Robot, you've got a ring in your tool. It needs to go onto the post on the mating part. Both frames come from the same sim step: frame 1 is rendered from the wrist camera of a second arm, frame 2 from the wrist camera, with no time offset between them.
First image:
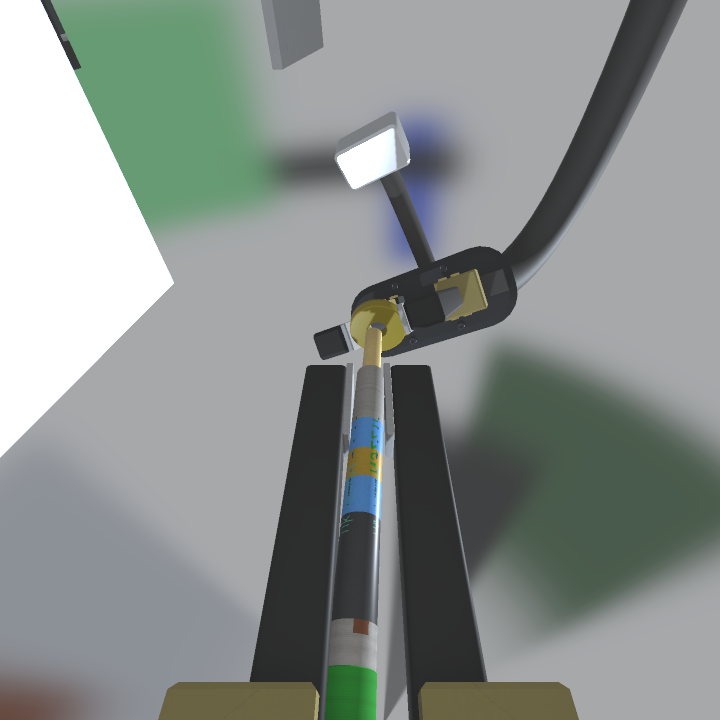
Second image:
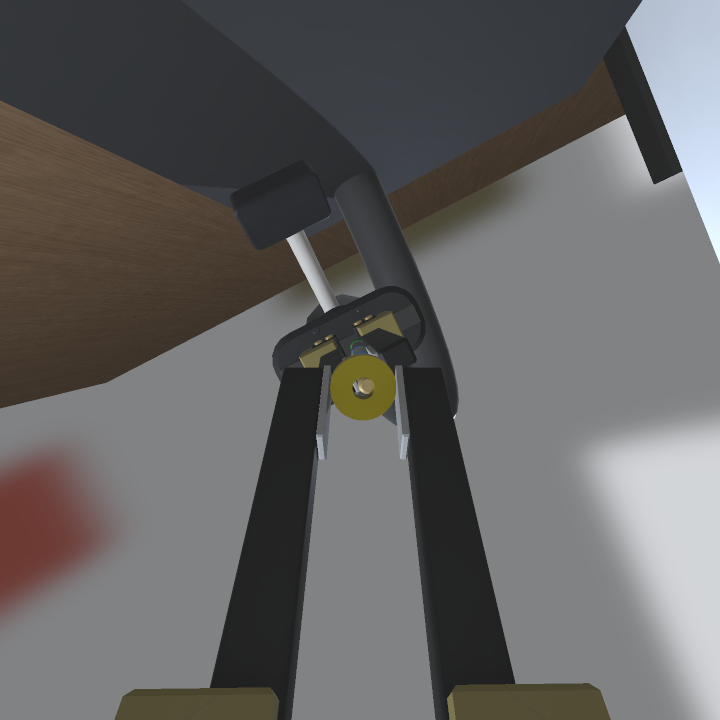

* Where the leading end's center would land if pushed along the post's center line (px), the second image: [362, 384]
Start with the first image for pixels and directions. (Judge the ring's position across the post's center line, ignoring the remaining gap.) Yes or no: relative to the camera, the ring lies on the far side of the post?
No
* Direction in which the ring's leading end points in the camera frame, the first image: [-0.03, 0.65, -0.76]
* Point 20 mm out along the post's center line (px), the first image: [375, 304]
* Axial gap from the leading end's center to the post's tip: 0 mm
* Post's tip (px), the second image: [367, 385]
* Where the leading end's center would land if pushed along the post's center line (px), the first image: [377, 330]
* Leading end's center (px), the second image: [362, 385]
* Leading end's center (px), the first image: [377, 330]
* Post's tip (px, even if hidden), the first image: [373, 332]
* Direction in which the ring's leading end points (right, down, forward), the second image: [-0.08, -0.15, 0.99]
